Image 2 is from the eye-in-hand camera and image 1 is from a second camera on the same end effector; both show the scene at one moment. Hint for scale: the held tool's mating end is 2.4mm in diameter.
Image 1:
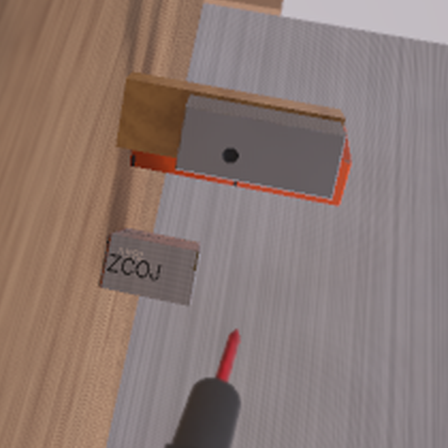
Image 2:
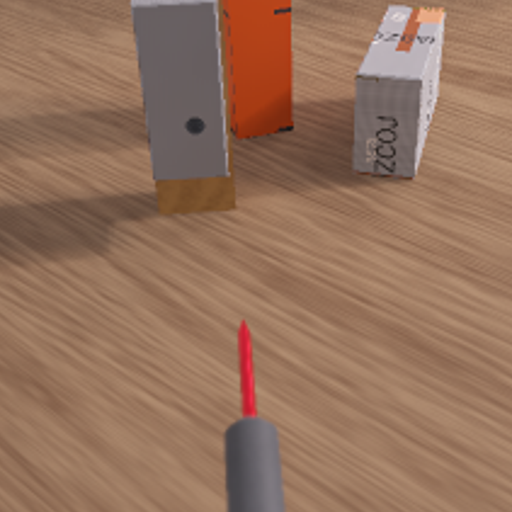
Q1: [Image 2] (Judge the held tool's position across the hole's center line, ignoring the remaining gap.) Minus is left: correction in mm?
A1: -9 mm

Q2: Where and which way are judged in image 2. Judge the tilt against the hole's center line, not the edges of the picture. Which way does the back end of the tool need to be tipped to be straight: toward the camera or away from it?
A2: The back end needs to be tipped toward the camera.

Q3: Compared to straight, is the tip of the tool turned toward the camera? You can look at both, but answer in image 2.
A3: Yes

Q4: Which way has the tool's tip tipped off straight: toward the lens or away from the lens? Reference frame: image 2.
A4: Toward the lens, by 7°.

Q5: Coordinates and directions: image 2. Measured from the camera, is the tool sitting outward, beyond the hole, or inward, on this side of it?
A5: Inward

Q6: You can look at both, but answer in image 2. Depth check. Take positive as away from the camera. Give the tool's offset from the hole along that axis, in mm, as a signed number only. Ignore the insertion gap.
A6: -6

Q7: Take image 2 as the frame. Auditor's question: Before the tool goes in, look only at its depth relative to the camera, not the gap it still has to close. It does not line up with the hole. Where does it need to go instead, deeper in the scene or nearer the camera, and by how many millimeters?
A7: Deeper in the scene, 6 mm
